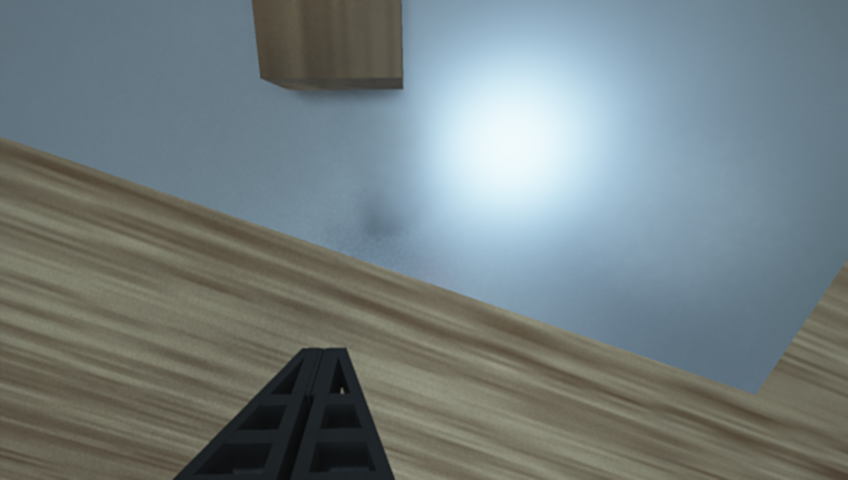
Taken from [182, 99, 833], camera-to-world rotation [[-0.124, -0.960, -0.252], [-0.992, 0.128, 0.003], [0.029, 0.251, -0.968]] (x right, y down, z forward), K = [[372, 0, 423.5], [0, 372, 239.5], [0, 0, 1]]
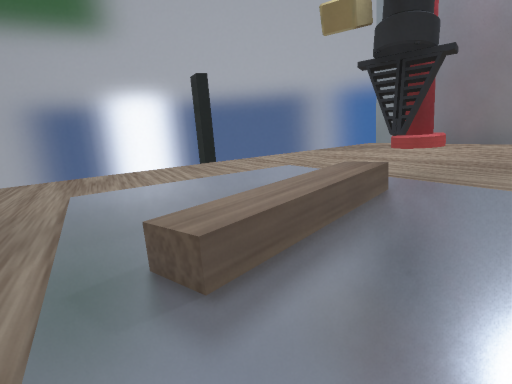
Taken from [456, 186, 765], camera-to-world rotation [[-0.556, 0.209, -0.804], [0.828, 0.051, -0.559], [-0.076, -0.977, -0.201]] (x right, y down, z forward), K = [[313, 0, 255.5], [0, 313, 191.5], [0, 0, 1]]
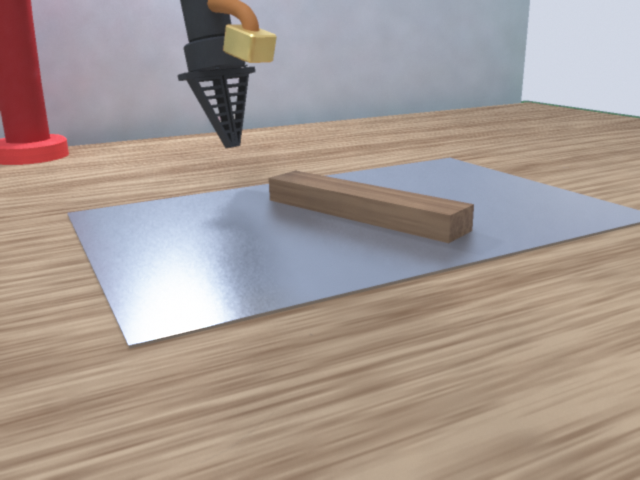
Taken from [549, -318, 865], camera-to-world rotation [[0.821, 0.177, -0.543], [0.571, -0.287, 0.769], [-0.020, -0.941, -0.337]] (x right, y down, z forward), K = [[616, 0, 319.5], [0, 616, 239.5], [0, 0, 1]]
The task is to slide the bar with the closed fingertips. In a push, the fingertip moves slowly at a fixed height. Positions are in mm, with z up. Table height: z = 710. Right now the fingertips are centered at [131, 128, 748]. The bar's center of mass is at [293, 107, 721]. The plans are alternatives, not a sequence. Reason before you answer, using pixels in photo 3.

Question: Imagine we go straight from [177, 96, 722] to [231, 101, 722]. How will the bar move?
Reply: Center of mass: [362, 202]
Path: [248, 186] to [298, 192]
The line of the push goes through the center of mass.
That leaves almost no lever to turn it.
Answer: It slides along with almost no turn.

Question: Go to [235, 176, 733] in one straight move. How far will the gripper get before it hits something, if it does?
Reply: Path of the gripper's tip: [232, 147] to [347, 164]
Height above the table: 38 mm to 23 mm
Nothing is in the way.
Answer: All the way

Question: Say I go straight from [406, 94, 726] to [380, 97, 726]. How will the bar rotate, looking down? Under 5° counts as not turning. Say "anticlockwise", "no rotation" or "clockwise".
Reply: Center of mass: [362, 202]
Path: [488, 222] to [456, 215]
The line of the push goes through the center of mass.
That leaves almost no lever to turn it.
Answer: no rotation

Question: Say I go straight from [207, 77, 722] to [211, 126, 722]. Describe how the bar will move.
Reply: Center of mass: [362, 202]
Path: [260, 194] to [297, 183]
Looking along the push, its line passes 83 mm left of the center of mass.
Pushing on the left turns it clockwise.
Answer: It slides, and turns clockwise by about 15° (seen from above).

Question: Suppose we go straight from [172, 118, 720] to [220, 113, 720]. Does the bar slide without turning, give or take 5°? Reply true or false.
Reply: Center of mass: [362, 202]
Path: [259, 181] to [297, 189]
Looking along the push, its line passes 1 mm right of the center of mass.
That leaves almost no lever to turn it.
Answer: true
